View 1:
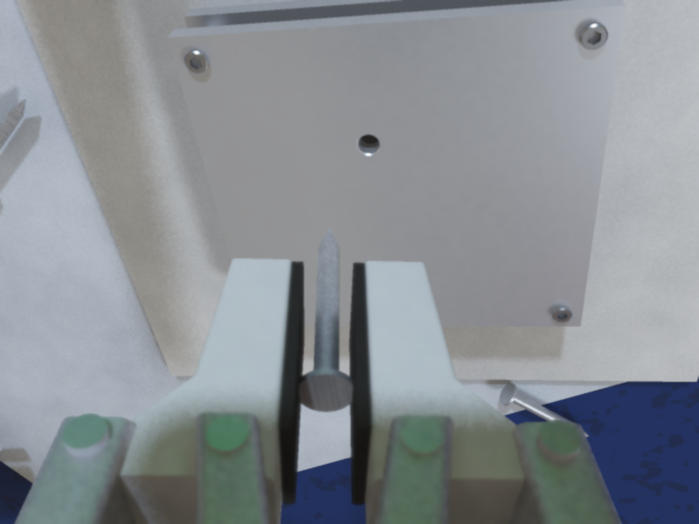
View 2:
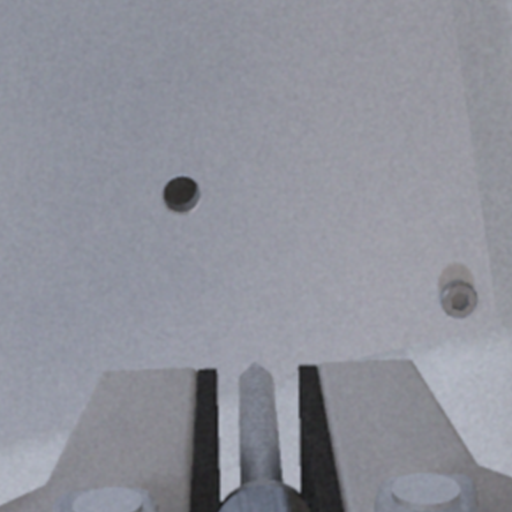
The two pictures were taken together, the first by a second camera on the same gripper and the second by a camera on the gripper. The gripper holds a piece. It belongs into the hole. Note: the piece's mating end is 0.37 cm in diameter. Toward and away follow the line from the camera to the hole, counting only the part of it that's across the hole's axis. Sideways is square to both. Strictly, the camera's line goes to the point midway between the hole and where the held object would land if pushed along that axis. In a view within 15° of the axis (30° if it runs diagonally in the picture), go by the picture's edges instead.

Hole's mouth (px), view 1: [368, 144]
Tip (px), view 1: [329, 229]
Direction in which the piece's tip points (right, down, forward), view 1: [-0.01, -0.65, 0.76]
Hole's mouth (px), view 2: [182, 194]
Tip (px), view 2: [254, 364]
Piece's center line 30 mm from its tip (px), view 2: [262, 494]
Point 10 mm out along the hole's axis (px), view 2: [188, 212]
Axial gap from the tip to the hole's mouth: 4.42 cm
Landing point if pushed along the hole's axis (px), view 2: [209, 251]
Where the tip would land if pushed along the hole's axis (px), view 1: [355, 112]
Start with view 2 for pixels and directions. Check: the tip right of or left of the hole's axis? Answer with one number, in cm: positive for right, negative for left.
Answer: 0.06
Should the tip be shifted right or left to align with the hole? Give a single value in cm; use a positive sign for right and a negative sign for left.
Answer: -0.06
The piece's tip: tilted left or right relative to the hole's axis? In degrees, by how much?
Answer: Right, 7 degrees
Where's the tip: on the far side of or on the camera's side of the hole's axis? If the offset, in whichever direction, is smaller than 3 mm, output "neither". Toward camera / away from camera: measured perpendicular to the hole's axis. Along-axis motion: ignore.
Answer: Far side
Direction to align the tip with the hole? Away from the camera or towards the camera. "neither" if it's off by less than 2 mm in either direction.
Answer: Towards
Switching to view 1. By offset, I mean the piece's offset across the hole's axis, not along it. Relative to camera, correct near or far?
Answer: Far
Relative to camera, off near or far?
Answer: Near
